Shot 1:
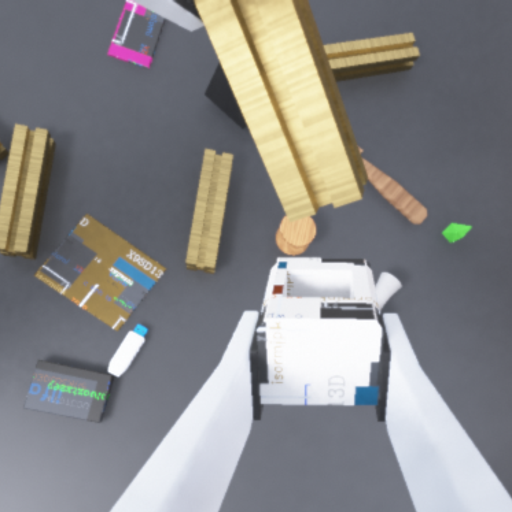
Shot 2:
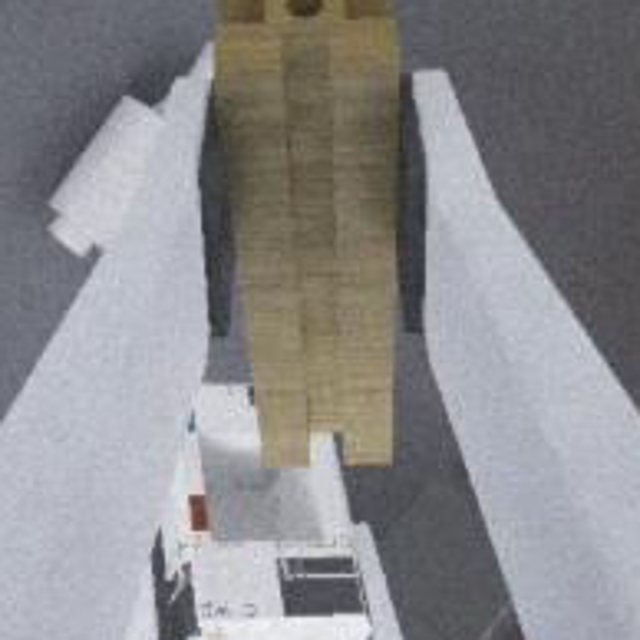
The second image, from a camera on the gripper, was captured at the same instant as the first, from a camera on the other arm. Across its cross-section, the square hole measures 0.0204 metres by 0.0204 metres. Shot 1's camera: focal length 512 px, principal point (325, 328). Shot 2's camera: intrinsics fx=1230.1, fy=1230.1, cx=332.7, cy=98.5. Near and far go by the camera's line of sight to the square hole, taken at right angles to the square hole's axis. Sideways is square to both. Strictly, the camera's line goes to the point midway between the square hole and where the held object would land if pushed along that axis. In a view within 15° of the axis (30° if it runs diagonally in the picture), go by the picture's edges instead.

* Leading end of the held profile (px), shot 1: (330, 198)
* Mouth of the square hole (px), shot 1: (318, 282)
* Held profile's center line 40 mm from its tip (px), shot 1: (270, 42)
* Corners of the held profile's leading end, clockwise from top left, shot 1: (304, 199), (368, 176), (361, 198), (290, 222)
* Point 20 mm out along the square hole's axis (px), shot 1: (319, 216)
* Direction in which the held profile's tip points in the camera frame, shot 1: [0.36, 0.82, 0.45]
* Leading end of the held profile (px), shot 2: (325, 408)
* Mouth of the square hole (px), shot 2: (259, 486)
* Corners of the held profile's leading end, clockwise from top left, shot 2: (264, 358), (384, 353), (391, 462), (263, 467)
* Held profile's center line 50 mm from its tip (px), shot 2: (315, 211)
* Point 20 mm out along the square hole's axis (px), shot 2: (297, 423)
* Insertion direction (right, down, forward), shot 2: [-0.35, 0.70, 0.62]
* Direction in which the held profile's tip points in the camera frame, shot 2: [0.02, 0.70, 0.71]
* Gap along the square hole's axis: 25.2 mm
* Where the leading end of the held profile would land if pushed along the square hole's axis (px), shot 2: (276, 487)
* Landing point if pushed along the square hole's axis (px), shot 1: (328, 283)

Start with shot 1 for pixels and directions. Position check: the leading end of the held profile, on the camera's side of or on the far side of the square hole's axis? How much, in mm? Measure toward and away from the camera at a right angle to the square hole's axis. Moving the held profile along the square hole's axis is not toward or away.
Camera's side, 0.3 mm

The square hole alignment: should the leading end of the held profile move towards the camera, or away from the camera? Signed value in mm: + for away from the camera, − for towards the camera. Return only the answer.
0.3

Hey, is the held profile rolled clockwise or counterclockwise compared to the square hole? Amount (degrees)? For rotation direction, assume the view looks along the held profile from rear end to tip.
Clockwise, 9 degrees

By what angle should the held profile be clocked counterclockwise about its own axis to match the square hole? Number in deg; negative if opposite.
9

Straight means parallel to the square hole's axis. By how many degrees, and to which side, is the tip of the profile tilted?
22° to the right

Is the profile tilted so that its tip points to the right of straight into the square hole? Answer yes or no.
yes

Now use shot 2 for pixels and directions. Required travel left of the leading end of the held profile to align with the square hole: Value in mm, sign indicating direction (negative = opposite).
2.5

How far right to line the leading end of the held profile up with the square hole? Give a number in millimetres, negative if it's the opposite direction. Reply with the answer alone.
-2.5
